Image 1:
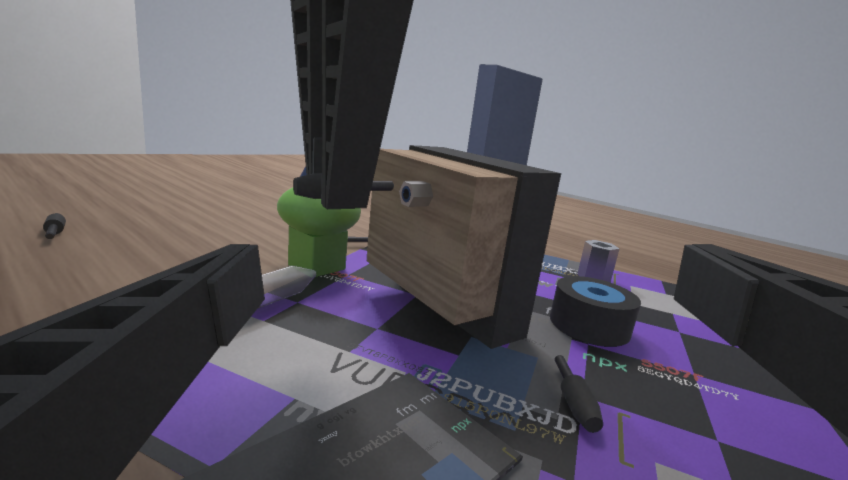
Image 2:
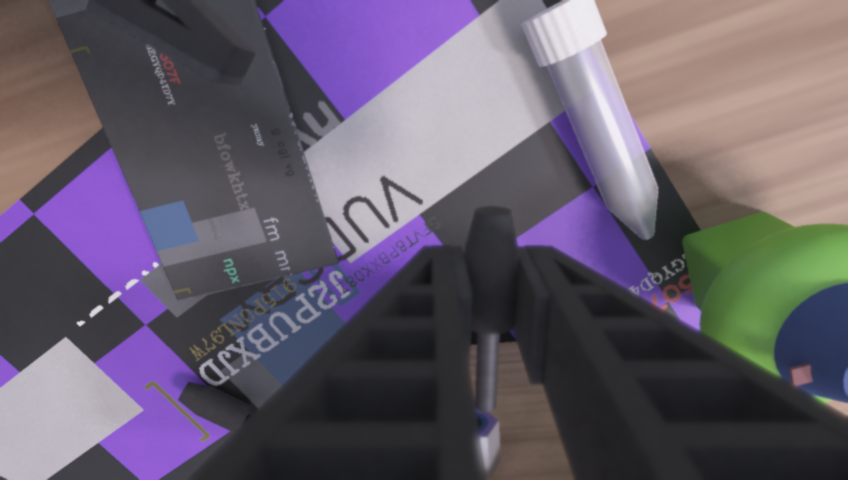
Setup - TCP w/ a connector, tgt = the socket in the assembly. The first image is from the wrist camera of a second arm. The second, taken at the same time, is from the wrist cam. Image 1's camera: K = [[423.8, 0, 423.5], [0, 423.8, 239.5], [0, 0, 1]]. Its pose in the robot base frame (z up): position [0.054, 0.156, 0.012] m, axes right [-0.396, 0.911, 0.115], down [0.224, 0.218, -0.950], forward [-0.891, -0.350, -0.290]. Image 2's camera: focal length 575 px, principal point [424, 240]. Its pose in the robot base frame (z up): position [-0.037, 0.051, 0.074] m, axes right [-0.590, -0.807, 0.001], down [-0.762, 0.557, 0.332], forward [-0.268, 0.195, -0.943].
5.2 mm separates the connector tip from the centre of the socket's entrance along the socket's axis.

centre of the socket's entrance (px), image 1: [406, 194]
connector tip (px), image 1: [392, 185]
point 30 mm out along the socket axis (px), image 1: [337, 195]
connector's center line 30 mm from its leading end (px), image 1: [318, 186]
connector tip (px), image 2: [485, 408]
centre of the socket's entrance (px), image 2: [471, 422]
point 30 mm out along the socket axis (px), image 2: [461, 282]
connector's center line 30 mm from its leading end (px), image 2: [491, 259]
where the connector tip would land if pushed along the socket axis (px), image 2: [486, 431]
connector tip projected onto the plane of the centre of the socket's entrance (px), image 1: [403, 185]

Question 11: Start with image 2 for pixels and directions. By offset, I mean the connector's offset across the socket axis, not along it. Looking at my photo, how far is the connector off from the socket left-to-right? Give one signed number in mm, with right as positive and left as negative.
+3 mm

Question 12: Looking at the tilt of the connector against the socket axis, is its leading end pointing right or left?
left

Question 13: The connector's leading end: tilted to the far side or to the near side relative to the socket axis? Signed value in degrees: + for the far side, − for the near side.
-1

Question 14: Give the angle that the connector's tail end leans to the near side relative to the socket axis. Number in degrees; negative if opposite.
-1

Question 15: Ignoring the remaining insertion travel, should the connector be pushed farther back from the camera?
Yes.

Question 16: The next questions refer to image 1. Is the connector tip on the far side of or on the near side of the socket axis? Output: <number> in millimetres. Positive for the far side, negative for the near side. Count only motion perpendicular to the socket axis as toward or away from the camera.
2

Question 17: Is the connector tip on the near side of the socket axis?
no
